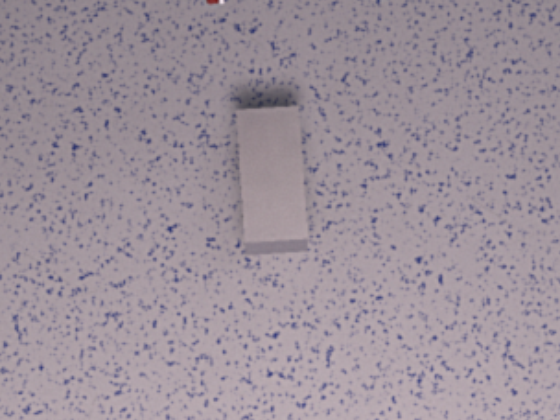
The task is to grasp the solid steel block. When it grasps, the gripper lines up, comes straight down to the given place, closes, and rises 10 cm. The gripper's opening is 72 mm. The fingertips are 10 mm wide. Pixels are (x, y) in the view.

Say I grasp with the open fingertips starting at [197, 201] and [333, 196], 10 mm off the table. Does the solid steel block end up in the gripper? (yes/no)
yes
